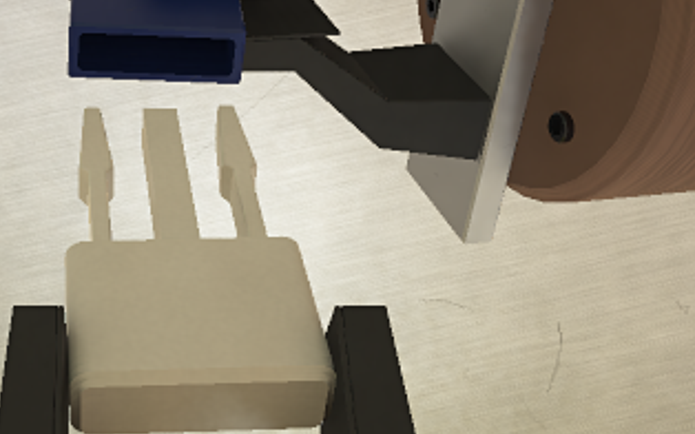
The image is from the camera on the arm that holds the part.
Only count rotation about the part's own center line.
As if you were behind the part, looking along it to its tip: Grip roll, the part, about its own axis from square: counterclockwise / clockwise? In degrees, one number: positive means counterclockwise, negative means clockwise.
-1.1
